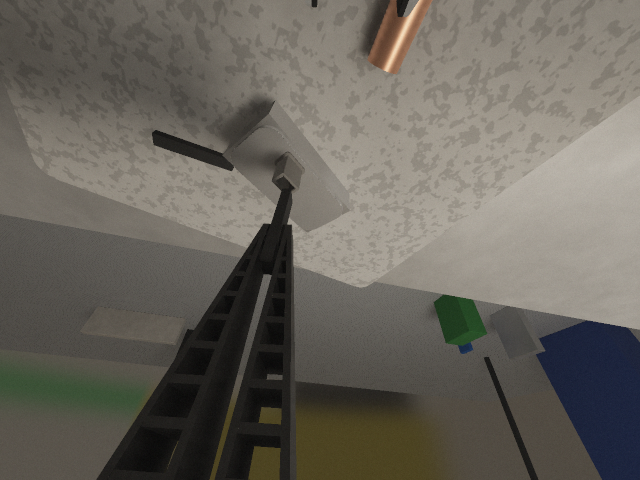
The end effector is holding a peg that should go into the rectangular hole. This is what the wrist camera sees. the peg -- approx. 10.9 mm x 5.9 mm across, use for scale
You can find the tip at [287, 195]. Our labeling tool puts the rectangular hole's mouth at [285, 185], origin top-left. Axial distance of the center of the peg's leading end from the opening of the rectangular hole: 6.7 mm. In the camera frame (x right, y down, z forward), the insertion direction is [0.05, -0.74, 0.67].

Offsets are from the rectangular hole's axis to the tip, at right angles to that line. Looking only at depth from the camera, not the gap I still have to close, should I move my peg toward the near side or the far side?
Toward the near side.

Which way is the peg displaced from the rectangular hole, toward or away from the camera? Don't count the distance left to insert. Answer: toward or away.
away

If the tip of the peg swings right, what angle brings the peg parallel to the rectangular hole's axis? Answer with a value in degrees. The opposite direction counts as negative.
-2

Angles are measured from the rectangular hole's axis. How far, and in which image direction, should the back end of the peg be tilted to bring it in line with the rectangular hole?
2° to the right

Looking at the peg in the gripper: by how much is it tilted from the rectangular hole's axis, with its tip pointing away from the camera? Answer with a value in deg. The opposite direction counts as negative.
5

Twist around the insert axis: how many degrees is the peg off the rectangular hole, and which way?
37°, clockwise

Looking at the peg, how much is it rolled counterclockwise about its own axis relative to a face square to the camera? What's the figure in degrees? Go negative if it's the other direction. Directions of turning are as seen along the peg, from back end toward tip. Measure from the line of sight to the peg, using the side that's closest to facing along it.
18

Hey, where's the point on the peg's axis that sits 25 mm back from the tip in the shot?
[281, 218]

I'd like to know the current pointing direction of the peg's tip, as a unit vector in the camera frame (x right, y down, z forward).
[0.05, -0.68, 0.73]

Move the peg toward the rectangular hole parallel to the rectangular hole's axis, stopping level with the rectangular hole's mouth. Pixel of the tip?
[289, 189]
